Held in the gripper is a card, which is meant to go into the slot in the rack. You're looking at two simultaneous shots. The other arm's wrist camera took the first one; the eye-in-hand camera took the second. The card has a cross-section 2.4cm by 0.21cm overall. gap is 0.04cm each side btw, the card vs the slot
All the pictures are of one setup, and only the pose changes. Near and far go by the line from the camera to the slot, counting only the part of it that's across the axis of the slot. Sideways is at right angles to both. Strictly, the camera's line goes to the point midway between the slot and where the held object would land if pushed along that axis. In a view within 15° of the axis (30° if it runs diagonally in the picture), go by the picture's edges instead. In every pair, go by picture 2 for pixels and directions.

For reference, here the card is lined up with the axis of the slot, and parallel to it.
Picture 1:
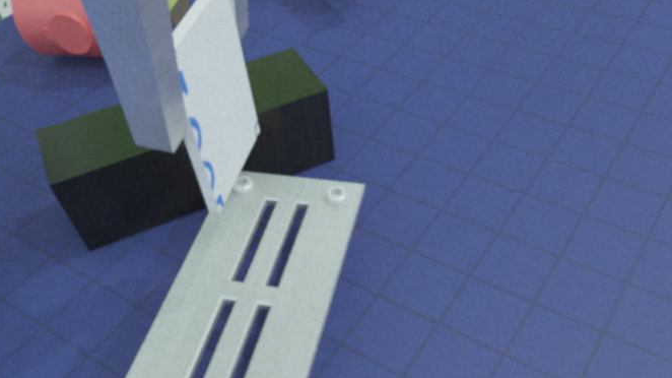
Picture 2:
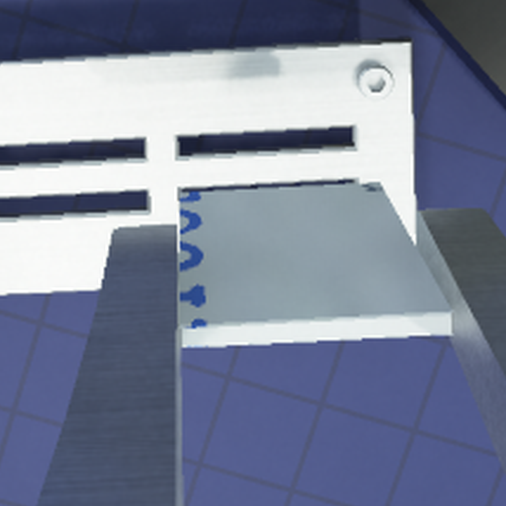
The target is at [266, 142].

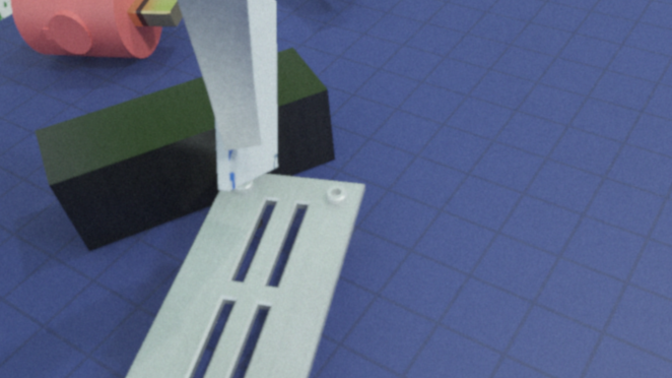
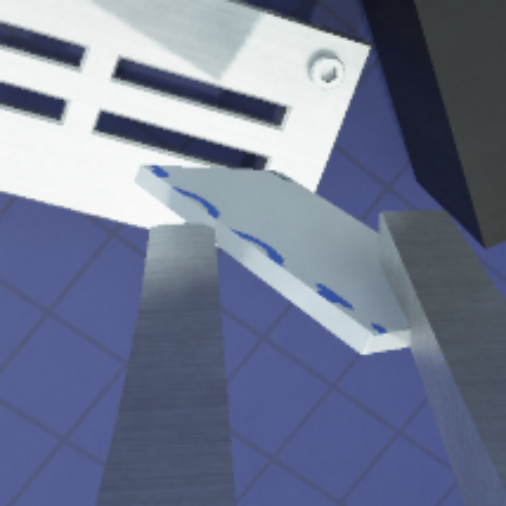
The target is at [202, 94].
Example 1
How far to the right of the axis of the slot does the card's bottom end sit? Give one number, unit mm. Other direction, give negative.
-4.3
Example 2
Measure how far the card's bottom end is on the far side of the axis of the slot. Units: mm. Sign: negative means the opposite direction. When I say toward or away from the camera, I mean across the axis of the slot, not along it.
0.9
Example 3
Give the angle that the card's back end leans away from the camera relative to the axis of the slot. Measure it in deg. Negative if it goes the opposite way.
23

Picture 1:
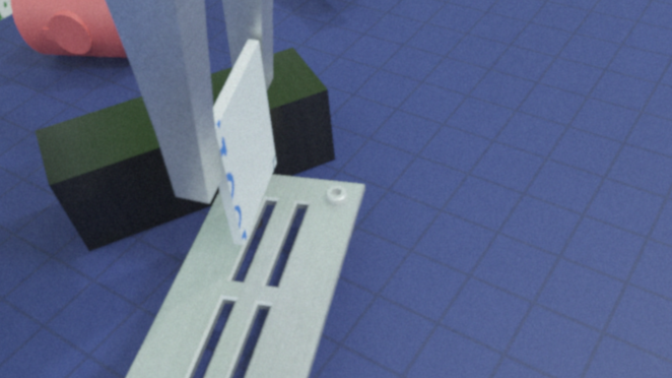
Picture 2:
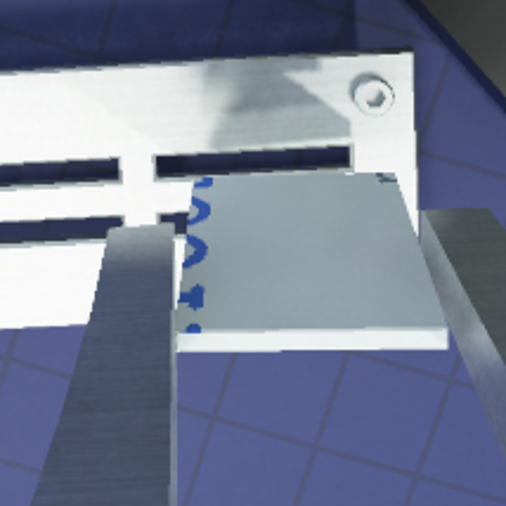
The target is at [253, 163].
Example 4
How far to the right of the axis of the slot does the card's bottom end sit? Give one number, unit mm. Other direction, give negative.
4.2
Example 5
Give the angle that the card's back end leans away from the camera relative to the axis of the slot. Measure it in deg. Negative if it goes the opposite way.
4
